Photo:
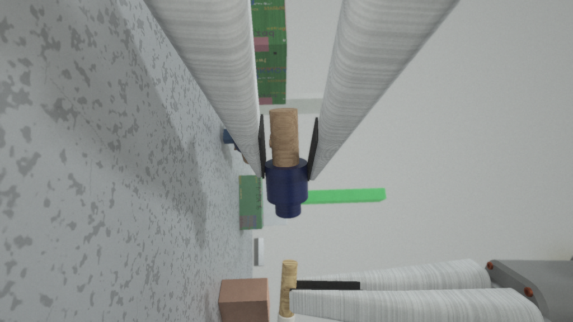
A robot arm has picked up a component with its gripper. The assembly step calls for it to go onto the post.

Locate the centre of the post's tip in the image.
(290, 262)

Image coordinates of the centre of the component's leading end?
(288, 212)

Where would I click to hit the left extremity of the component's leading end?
(275, 212)

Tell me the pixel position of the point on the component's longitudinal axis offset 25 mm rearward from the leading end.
(286, 174)

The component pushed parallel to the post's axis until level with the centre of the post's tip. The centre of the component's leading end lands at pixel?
(284, 263)

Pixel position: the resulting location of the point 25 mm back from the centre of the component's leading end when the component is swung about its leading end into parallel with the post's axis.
(291, 172)

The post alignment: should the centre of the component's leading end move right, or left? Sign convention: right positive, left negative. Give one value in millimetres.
3.2

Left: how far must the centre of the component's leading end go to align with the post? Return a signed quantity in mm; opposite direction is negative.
-3.2

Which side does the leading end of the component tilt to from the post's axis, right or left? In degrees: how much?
5.9° right

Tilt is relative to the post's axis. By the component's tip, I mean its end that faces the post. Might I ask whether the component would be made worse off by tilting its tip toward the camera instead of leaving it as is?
No
